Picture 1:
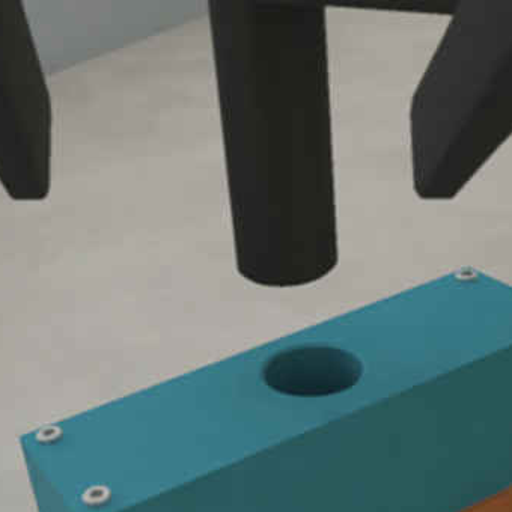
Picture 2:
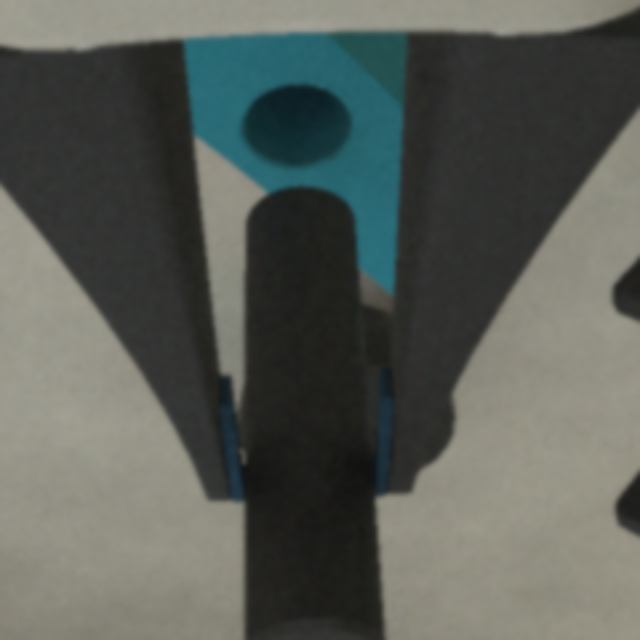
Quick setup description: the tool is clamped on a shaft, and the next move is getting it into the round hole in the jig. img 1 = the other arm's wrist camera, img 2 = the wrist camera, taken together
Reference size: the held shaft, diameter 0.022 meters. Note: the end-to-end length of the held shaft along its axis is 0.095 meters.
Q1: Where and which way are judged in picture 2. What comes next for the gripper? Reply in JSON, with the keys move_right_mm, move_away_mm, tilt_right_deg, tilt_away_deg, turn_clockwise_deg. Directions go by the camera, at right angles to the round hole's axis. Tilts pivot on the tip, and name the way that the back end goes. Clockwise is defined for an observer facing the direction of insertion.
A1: {"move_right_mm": 0.0, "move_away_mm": -4.0, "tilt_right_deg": 0, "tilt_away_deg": 0, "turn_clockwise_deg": 0}
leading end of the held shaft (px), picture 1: (287, 267)
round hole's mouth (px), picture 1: (313, 368)
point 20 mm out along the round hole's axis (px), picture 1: (307, 290)
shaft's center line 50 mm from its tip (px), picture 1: (268, 30)
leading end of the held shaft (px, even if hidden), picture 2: (300, 221)
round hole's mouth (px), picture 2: (297, 127)
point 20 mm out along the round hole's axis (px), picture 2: (299, 188)
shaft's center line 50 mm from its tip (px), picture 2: (306, 420)
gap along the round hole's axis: 25.8 mm
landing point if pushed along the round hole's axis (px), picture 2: (298, 141)
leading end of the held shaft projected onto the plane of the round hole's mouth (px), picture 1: (295, 368)
